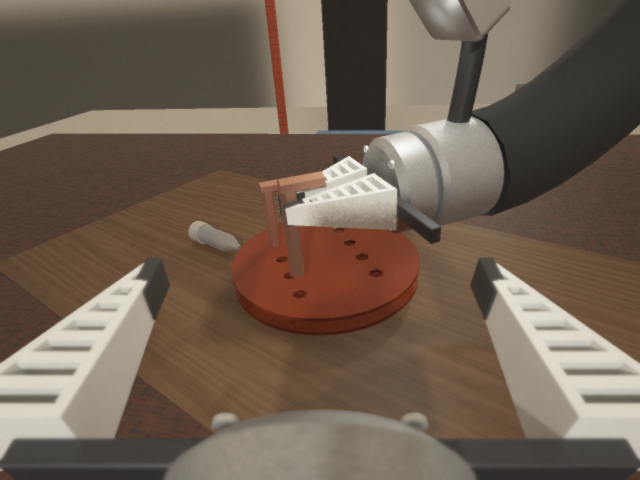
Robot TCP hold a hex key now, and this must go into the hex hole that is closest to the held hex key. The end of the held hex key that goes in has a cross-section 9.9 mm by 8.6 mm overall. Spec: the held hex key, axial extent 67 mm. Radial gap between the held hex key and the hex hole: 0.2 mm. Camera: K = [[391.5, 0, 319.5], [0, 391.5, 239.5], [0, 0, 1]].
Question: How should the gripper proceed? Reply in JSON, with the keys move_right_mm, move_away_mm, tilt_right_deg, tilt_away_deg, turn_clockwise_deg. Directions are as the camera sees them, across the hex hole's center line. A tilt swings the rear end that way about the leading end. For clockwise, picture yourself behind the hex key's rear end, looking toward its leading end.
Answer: {"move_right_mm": -0.1, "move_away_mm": 0.1, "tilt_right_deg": 0, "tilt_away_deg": 0, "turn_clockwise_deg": 0}
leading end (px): (297, 274)
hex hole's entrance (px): (299, 293)
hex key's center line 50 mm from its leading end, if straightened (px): (289, 205)
